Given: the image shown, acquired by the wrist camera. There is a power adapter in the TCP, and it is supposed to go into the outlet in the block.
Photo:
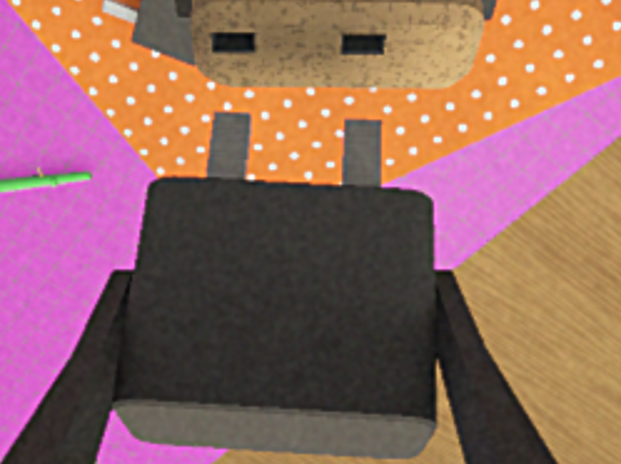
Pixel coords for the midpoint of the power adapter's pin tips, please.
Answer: (297, 120)

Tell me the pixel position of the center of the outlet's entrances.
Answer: (298, 43)

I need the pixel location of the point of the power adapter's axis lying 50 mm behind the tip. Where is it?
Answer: (276, 408)

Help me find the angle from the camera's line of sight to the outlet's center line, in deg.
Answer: 48°

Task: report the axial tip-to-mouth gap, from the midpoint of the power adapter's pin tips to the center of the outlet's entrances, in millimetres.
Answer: 11.5 mm

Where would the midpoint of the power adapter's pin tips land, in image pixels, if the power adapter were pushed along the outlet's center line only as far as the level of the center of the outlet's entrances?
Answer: (297, 67)

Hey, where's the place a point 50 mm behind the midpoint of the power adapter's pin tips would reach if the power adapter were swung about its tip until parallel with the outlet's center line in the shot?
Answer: (299, 407)

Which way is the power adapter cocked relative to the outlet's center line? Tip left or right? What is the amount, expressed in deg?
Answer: right, 4°

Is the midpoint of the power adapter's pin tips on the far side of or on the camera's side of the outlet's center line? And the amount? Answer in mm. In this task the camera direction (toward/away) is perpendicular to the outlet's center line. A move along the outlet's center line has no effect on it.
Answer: far side, 6.2 mm

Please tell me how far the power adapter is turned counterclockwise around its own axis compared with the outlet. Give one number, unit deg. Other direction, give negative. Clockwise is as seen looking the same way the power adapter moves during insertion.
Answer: 1

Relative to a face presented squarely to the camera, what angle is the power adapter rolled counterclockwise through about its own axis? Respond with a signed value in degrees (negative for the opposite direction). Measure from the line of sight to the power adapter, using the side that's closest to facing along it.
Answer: 2
